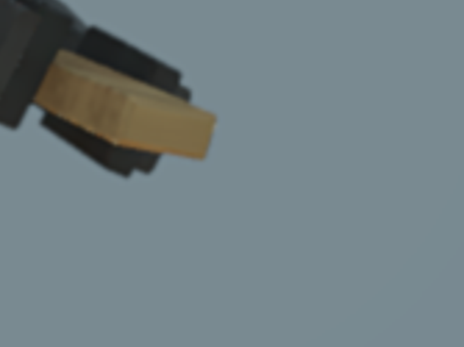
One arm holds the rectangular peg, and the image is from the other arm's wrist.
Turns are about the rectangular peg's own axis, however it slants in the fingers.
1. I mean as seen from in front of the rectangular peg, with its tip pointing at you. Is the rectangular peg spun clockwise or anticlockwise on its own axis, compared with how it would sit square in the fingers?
Anticlockwise

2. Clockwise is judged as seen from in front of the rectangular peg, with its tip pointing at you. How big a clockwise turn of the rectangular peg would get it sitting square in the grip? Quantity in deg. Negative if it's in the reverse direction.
11

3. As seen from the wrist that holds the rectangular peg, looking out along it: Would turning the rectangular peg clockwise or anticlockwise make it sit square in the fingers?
Anticlockwise

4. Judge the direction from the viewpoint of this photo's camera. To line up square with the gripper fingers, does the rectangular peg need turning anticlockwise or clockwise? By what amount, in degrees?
11° clockwise
